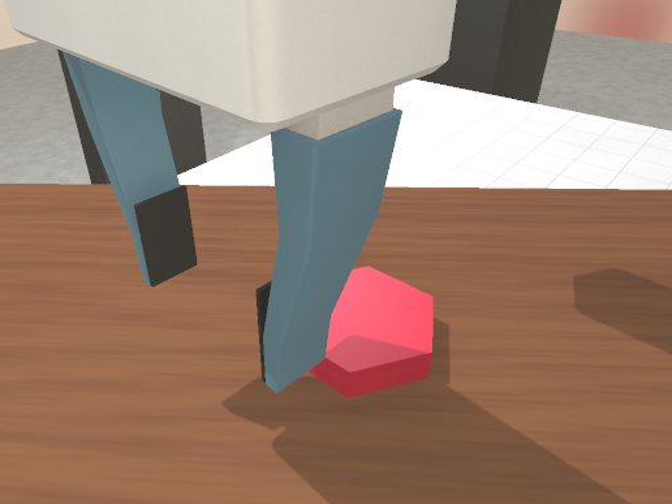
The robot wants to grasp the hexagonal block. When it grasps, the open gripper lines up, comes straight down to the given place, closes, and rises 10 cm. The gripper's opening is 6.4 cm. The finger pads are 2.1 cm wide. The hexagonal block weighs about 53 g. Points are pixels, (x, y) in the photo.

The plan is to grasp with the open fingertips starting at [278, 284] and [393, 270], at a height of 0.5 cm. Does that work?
No.
